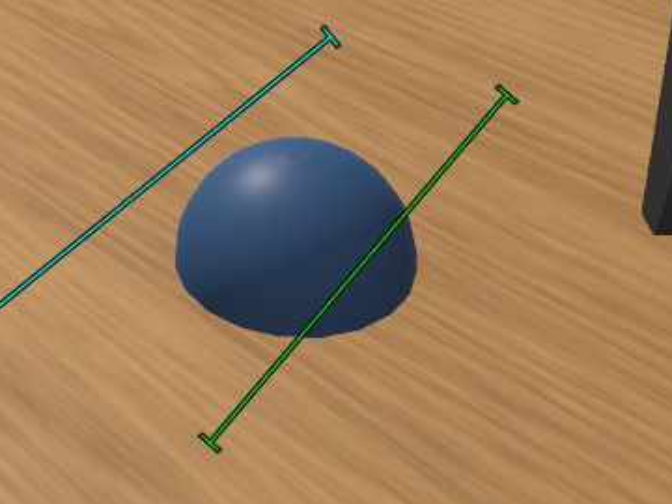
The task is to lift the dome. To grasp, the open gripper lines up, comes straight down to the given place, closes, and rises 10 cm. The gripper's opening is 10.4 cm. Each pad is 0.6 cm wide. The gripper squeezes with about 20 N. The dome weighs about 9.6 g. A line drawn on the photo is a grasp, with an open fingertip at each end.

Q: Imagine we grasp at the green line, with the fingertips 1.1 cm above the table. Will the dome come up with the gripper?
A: No
